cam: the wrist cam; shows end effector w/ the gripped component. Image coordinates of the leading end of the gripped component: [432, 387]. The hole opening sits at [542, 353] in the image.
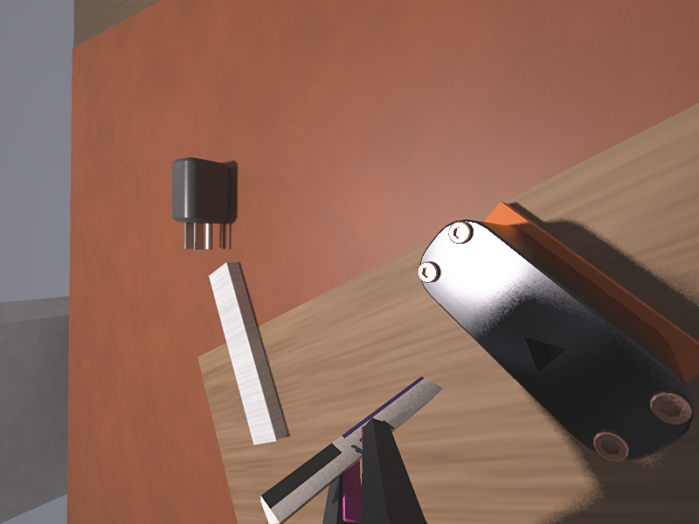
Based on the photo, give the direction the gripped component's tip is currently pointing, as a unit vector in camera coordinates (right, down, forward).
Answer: [0.75, -0.26, 0.61]
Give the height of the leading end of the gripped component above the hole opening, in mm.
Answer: 2
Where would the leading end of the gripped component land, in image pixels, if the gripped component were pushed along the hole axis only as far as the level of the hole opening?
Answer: [436, 384]
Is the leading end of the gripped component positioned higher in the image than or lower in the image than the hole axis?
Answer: lower
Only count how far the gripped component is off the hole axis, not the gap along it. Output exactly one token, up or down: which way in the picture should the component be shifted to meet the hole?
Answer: up
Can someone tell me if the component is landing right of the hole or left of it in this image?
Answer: It's landing left of it.
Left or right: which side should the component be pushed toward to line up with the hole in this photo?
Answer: right
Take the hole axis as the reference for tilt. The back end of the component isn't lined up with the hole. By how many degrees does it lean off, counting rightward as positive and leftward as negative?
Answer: -11.4°
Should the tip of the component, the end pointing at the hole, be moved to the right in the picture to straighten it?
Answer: No
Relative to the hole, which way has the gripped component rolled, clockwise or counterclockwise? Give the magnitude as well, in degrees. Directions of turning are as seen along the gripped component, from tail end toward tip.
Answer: 0.0°
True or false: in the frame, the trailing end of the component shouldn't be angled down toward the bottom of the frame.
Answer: True
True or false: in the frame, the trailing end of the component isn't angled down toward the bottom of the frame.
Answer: False
